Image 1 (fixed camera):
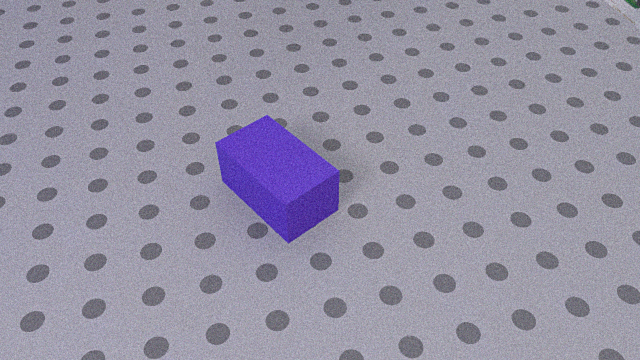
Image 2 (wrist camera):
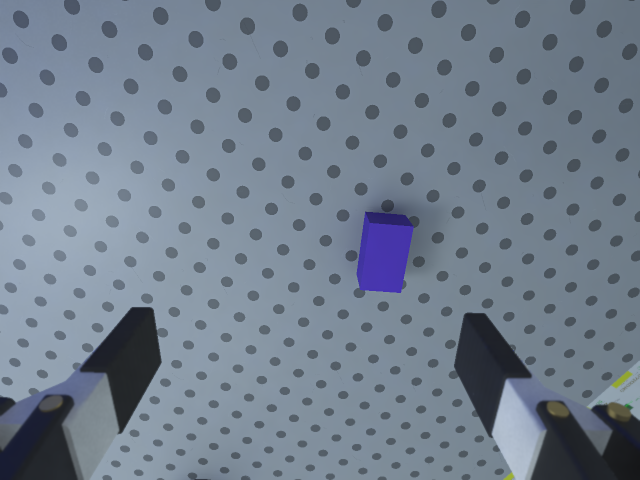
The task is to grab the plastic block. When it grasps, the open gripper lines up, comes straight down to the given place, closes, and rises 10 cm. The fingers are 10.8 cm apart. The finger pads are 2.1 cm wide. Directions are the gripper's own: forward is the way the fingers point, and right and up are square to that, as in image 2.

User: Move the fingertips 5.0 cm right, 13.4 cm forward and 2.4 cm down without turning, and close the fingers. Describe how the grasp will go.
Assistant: It's held firmly, and lifts cleanly.

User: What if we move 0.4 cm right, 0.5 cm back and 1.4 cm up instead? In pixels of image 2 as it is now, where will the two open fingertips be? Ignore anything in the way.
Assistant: [158, 308] and [480, 314]

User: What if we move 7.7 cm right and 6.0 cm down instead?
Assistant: [362, 459] and [614, 461]

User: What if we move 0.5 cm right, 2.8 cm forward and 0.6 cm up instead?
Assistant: [194, 283] and [448, 287]

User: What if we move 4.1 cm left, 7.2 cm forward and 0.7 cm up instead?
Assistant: [130, 240] and [336, 244]

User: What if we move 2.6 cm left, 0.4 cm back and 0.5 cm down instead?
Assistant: [82, 353] and [388, 357]

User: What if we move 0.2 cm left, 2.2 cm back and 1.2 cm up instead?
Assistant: [118, 346] and [483, 351]

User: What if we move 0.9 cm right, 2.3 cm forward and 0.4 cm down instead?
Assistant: [202, 310] and [458, 315]

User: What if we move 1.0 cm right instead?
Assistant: [185, 336] and [484, 341]
